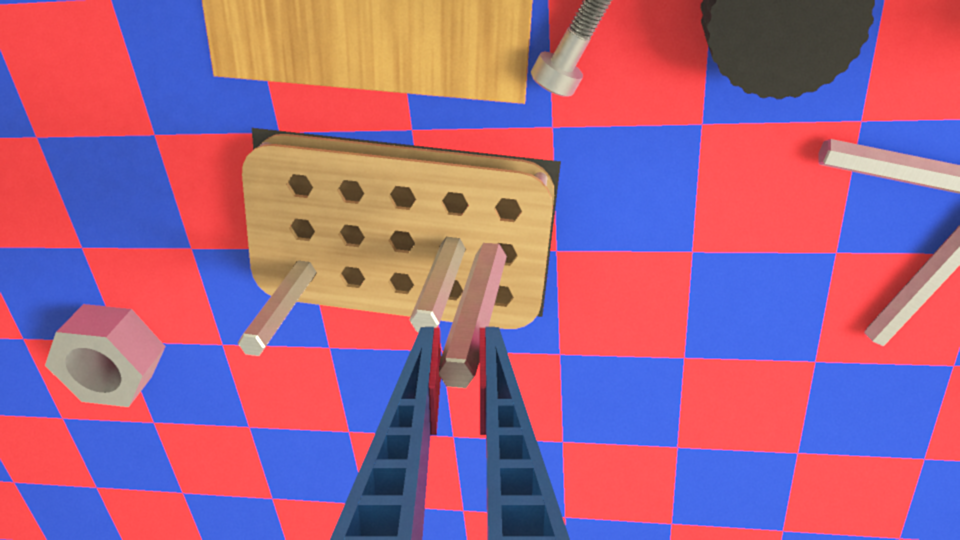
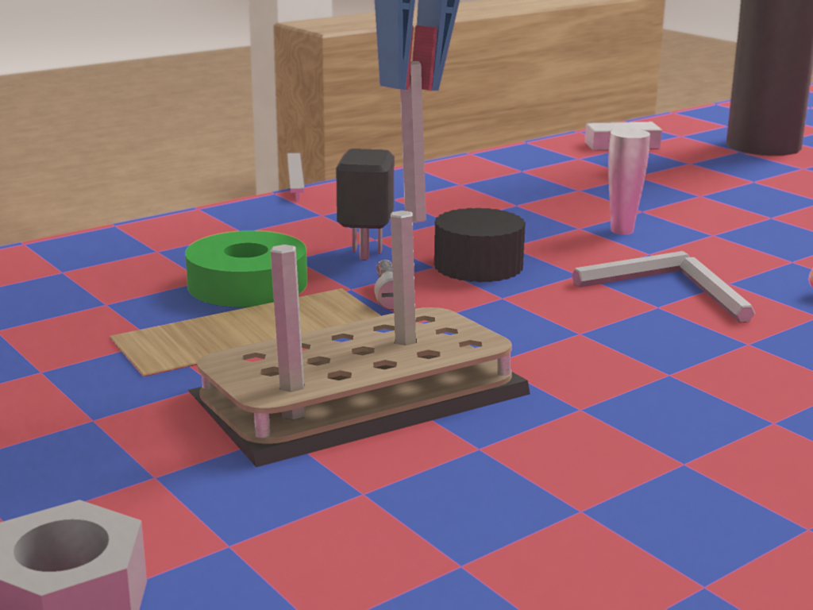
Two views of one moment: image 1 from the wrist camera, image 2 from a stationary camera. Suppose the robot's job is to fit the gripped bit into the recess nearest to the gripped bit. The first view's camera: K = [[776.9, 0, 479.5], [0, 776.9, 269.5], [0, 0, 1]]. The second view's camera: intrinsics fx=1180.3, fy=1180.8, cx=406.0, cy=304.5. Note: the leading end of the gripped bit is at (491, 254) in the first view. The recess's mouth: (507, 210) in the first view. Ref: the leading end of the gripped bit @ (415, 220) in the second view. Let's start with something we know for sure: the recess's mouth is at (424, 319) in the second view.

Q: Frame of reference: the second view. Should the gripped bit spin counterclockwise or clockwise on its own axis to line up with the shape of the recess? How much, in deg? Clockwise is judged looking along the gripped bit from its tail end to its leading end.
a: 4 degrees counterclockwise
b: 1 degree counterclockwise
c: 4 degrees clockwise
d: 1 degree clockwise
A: c
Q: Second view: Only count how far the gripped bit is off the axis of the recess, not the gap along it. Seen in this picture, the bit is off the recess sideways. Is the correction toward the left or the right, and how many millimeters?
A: Toward the right, 2 mm
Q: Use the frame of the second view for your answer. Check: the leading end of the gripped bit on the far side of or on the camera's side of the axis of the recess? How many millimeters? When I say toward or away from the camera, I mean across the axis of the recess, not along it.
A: far side, 3 mm
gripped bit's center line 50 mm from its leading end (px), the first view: (463, 347)
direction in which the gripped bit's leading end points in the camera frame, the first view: [0.14, -0.46, 0.88]
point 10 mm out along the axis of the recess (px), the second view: (423, 295)
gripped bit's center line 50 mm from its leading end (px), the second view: (410, 91)
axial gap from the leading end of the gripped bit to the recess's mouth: 40 mm
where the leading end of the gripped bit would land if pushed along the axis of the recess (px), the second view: (418, 317)
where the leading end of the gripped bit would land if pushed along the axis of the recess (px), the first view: (506, 200)
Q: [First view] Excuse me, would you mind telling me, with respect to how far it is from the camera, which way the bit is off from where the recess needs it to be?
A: Too near the camera
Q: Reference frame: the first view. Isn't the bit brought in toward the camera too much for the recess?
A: Yes
